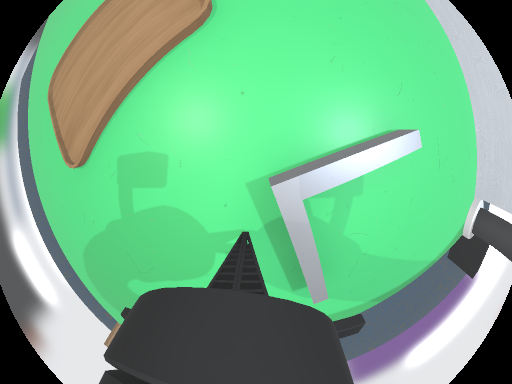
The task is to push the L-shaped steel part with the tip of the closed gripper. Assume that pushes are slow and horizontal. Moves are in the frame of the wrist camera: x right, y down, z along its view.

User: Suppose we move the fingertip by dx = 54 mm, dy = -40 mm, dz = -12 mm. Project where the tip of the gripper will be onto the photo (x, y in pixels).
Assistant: (316, 183)

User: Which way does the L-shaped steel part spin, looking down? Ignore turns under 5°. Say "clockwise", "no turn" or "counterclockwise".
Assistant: clockwise
